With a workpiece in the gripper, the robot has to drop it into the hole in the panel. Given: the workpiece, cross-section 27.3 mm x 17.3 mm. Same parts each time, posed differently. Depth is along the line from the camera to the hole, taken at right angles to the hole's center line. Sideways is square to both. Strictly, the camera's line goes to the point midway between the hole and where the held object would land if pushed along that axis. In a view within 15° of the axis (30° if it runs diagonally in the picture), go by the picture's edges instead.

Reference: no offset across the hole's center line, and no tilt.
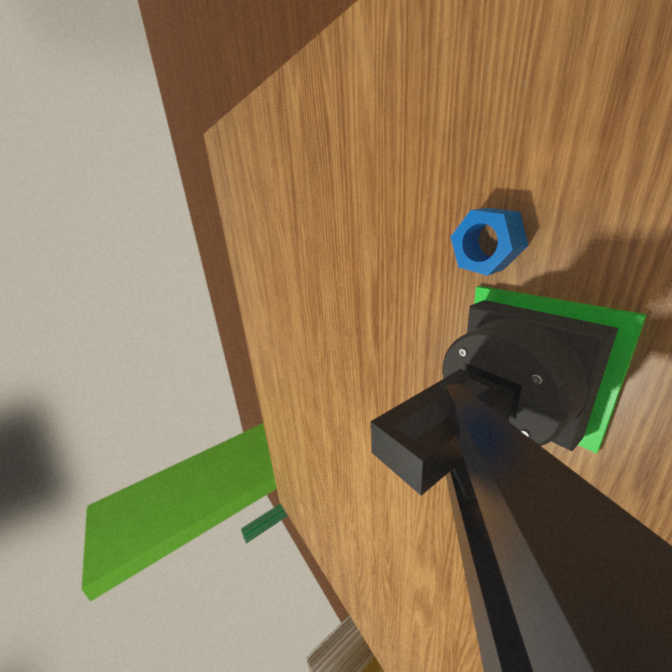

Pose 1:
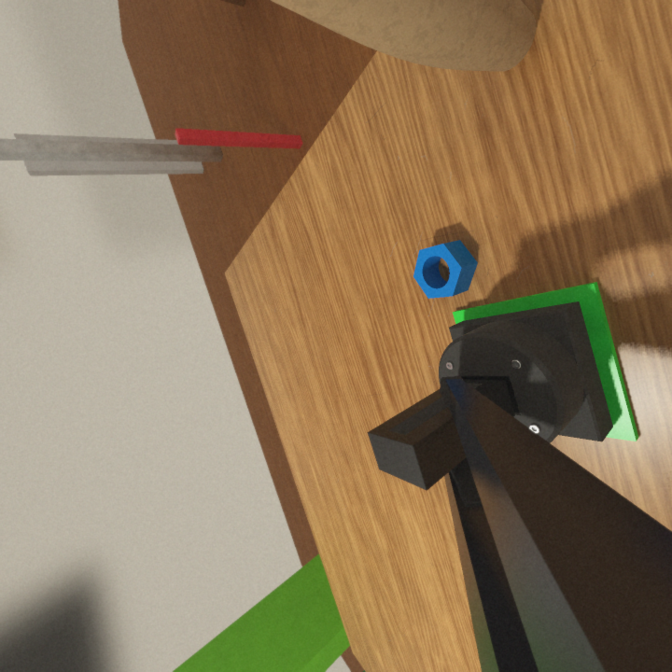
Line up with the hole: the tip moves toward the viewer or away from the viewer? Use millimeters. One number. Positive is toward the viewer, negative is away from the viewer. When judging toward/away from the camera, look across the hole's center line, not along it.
0

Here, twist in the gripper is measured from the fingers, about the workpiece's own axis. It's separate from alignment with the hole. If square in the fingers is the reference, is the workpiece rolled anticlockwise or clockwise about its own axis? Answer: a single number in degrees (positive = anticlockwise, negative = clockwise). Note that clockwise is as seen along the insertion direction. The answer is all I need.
23.7
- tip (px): (483, 395)
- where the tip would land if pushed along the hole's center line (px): (485, 394)

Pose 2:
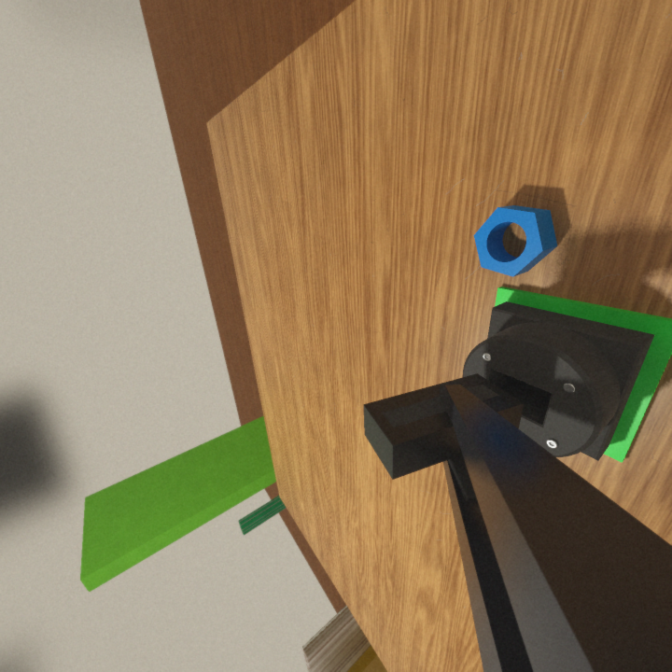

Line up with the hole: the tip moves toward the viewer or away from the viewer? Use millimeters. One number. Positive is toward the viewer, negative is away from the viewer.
2

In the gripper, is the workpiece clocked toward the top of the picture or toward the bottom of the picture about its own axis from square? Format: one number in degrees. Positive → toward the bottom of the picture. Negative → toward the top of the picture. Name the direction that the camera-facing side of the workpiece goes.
-0.1
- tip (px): (496, 402)
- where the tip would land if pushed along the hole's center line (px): (508, 393)

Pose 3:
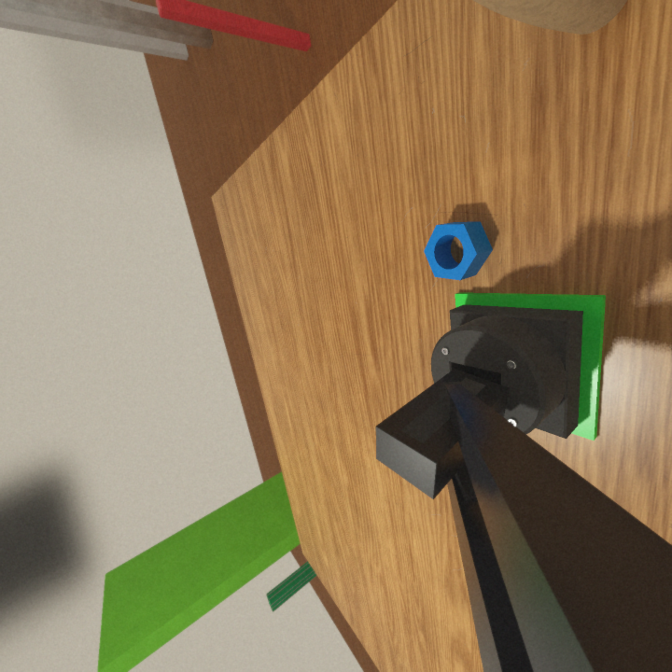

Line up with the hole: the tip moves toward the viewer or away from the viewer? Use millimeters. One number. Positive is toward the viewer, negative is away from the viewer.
-3

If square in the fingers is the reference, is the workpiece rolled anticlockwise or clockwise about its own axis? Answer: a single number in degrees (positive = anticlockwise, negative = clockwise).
-0.1
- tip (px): (478, 392)
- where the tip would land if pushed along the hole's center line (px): (484, 388)

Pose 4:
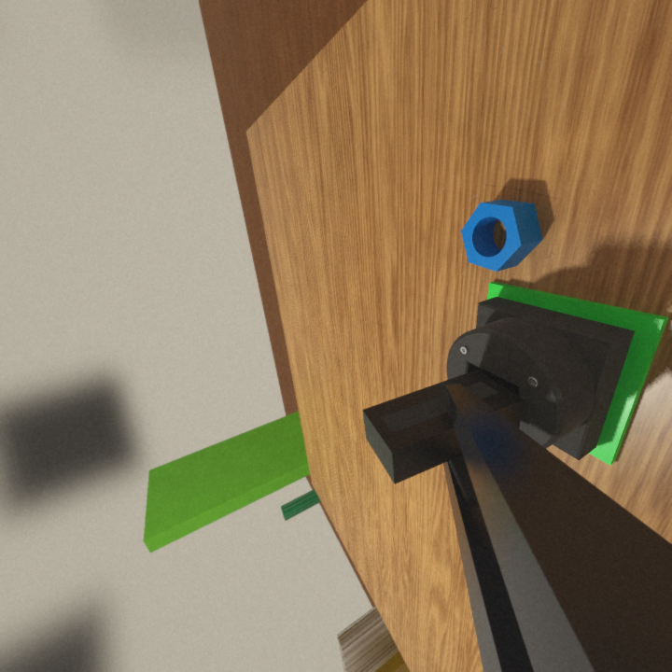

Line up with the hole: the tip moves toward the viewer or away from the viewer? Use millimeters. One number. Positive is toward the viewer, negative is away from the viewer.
-4

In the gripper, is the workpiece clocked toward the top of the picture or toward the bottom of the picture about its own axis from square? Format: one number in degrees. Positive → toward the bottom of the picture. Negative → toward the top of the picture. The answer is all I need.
0.6
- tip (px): (496, 398)
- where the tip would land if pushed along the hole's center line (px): (500, 396)

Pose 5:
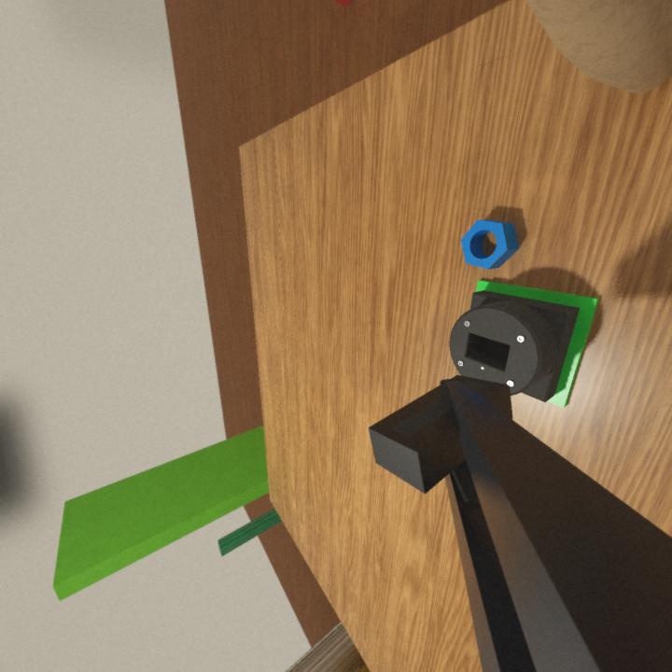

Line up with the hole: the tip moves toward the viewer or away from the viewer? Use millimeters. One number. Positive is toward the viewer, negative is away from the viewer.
-21

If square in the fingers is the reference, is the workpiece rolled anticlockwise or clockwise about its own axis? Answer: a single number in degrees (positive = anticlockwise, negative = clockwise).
13.7
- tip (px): (483, 395)
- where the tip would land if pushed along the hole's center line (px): (532, 367)

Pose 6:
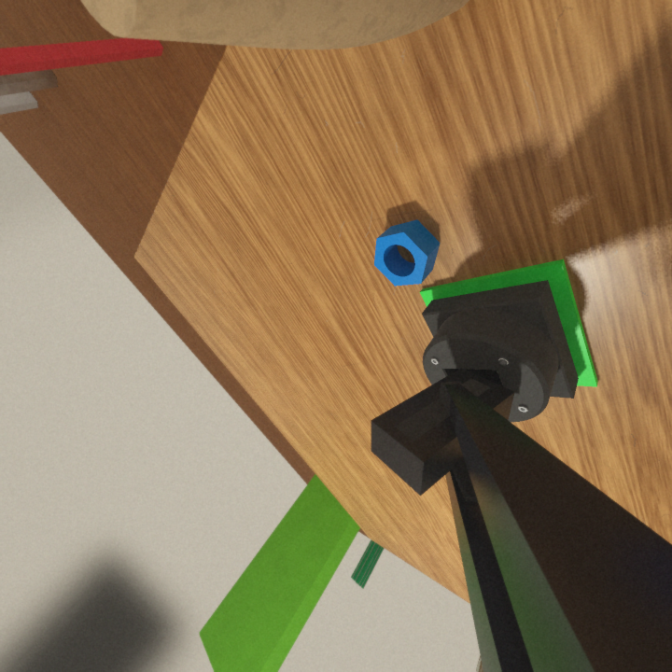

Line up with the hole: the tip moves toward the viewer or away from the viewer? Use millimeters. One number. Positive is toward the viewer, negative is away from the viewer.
-4

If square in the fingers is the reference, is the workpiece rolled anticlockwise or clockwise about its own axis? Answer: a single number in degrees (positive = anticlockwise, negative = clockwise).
-2.1
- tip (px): (483, 393)
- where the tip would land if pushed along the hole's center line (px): (488, 384)
